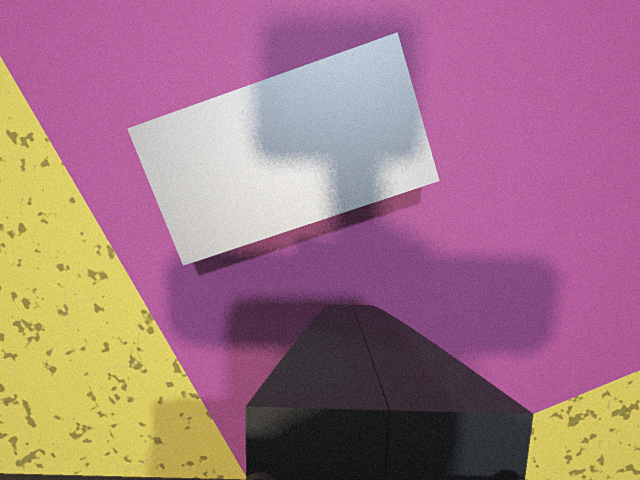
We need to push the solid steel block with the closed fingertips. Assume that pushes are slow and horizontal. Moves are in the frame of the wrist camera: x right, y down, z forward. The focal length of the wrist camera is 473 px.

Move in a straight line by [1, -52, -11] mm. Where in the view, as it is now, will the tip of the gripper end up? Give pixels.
[355, 152]

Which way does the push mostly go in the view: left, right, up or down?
up

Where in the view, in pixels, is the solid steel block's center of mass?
[287, 153]

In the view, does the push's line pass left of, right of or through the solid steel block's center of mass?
Right of it

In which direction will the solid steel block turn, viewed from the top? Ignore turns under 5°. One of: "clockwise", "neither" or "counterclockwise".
counterclockwise
